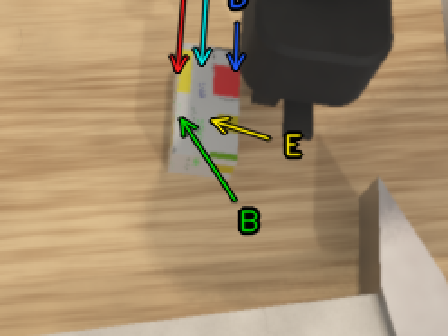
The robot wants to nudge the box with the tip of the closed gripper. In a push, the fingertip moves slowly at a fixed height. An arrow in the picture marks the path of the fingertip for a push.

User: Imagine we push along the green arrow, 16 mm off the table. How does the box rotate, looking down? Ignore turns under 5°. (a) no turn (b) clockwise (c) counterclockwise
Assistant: b
